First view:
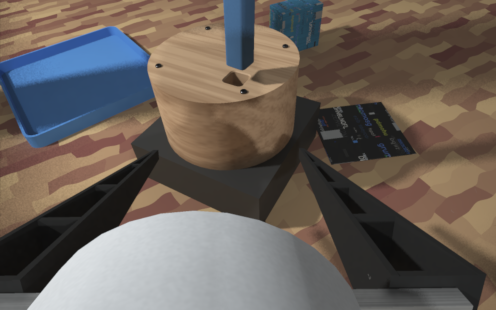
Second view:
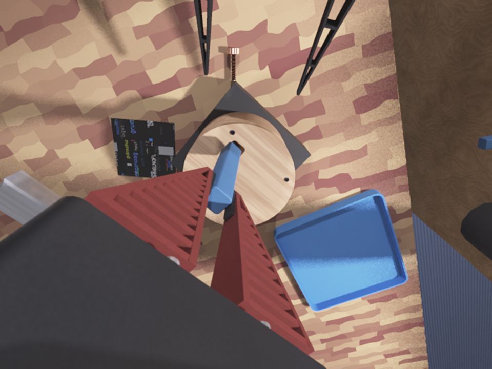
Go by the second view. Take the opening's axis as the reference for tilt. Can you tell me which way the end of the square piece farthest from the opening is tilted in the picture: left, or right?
Left

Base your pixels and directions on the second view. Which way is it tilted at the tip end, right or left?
right

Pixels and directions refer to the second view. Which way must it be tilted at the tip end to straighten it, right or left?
left

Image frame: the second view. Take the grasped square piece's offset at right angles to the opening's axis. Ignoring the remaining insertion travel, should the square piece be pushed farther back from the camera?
Yes.

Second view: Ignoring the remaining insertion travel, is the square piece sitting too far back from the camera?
No.

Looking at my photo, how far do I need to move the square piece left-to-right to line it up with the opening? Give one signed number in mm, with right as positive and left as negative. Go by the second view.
+2.9 mm
